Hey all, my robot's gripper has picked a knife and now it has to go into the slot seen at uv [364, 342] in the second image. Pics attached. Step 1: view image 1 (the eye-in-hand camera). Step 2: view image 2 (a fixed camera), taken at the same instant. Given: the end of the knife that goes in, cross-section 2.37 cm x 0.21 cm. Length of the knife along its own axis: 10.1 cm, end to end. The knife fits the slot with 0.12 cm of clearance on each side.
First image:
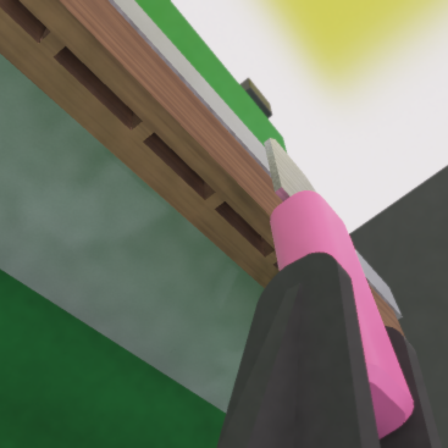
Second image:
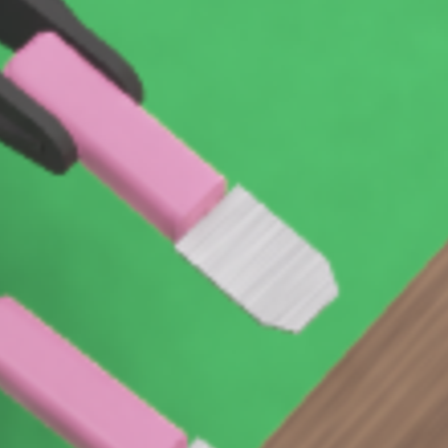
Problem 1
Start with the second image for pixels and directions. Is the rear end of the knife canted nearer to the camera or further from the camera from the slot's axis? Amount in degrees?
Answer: further, 1°

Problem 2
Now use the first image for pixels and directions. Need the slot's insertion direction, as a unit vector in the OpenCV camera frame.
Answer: [-0.22, -0.63, 0.75]

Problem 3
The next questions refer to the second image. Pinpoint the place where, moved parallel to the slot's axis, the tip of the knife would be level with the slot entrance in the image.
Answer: [342, 332]

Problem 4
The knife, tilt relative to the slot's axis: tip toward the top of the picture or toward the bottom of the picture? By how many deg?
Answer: down, 3°

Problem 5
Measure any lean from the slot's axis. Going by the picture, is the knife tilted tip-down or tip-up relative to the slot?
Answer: tip-down

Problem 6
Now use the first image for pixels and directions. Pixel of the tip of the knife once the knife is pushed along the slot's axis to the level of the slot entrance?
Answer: [285, 147]

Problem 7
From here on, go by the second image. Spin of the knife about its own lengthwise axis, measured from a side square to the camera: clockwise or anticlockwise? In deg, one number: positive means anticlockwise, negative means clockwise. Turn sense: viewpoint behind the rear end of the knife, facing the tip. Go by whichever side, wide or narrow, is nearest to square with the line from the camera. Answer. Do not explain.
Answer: 25

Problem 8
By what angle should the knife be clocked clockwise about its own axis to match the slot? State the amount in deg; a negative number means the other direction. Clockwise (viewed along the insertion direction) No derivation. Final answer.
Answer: 0

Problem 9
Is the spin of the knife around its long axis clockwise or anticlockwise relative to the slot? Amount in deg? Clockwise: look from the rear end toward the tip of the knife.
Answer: 0°

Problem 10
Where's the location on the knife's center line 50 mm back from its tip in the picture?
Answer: [170, 186]

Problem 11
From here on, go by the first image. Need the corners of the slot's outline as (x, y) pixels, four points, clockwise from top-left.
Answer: [142, 141], [154, 132], [215, 192], [204, 200]

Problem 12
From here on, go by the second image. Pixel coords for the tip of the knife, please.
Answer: [318, 313]

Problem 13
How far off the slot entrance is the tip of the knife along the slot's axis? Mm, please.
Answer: 7.9 mm

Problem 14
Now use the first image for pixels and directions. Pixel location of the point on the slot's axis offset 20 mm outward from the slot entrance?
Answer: [181, 201]

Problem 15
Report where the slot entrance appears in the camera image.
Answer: [180, 167]

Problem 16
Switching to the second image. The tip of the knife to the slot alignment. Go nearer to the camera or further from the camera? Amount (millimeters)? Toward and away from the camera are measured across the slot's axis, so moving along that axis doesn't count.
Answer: further, 32.4 mm

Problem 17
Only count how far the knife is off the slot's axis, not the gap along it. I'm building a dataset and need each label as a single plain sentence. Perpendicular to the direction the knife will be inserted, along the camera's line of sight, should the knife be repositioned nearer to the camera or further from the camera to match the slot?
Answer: It should be repositioned further from the camera.

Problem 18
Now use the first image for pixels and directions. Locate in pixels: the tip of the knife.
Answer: [289, 159]
